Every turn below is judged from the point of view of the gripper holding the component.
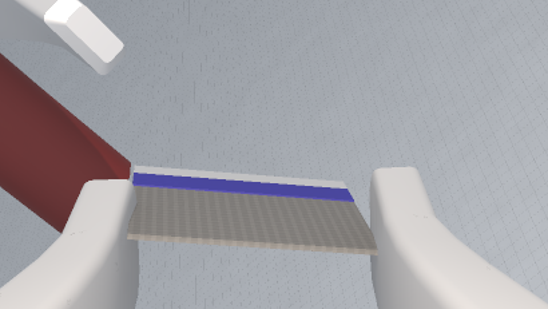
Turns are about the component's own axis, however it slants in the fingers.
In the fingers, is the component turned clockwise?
yes

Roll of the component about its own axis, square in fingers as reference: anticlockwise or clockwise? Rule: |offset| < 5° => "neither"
clockwise

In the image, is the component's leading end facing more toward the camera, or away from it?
away
